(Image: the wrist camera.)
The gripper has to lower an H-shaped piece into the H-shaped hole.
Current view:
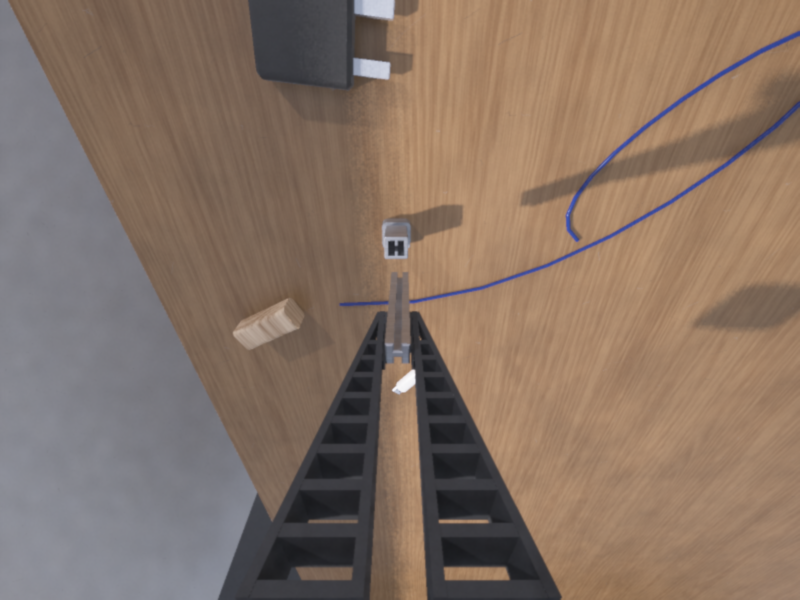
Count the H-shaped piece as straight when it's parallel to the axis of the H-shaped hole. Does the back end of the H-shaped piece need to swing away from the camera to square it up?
Yes
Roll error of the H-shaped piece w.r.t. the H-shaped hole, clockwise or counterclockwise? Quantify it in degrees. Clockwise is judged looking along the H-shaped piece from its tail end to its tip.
clockwise, 0.3 deg
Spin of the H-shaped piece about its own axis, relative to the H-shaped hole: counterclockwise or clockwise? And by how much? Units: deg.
clockwise, 0.3 deg
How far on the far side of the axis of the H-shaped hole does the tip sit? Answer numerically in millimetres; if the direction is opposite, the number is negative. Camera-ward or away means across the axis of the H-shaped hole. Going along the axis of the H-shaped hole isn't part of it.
3.0
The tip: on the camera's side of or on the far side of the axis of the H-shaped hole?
far side
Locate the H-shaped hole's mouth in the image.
[396, 248]
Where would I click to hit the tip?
[399, 279]
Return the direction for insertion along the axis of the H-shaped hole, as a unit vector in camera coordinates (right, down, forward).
[0.00, -0.52, 0.85]
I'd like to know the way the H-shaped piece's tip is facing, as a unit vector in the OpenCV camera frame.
[0.02, -0.48, 0.88]
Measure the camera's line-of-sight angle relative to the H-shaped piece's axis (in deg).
25.1 deg
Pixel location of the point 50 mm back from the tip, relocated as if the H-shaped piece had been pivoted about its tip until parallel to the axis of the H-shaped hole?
[400, 347]
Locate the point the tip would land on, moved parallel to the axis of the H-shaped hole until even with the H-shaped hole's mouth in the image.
[399, 253]
